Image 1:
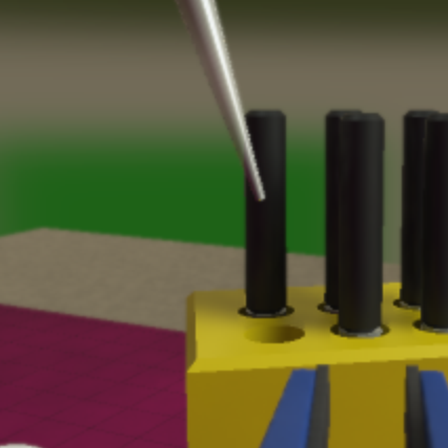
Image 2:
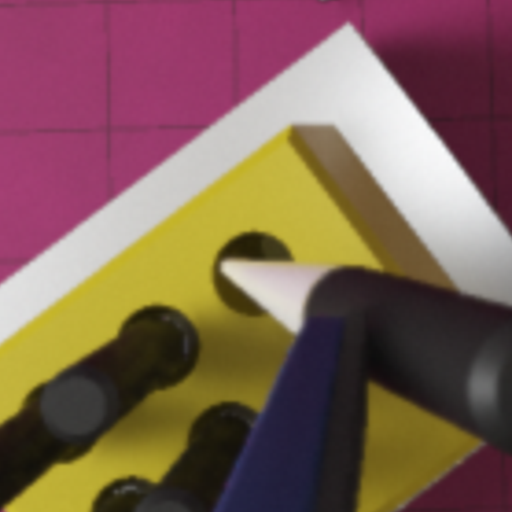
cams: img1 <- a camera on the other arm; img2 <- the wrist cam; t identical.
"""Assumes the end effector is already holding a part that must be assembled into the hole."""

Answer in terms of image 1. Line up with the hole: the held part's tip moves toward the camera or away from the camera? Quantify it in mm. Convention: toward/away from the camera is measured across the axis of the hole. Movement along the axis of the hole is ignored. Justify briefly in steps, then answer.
Tip at (260, 200), hole at (274, 333)
Gap along the axis ≈ 22.5 mm
Pushed straight in, it lands at (261, 338)
Its miss has a component of 4.2 px toward the camera
Scale that way ≈ 1.85 px/mm
Offset = 4.2 / 1.85 = 2.3 mm
So: Away, 2.3 mm

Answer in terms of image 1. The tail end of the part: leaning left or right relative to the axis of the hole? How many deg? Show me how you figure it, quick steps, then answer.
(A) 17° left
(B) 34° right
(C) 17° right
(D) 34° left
Tip at (260, 200)
30 mm back along its center line: (201, 18)
If it were straight, that would be at (259, 5)
The difference has a component of 59.4 px left
At about 6.58 px/mm, that's 59.4 / 6.58 = 9.0 mm
Its tail end leans asin(9.0 / 30) = 17° that way, so its tip points right
So: A

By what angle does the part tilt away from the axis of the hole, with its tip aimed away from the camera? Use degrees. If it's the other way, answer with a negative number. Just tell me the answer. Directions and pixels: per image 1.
-10
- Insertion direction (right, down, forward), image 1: [-0.01, 0.99, 0.15]
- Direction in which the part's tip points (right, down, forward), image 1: [0.31, 0.95, 0.01]
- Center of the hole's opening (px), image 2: (254, 273)
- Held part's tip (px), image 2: (228, 266)
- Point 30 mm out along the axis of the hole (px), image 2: (211, 304)
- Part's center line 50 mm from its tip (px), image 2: (369, 321)
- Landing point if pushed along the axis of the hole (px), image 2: (258, 248)

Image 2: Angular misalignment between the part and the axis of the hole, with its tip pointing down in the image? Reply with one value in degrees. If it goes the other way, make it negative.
1
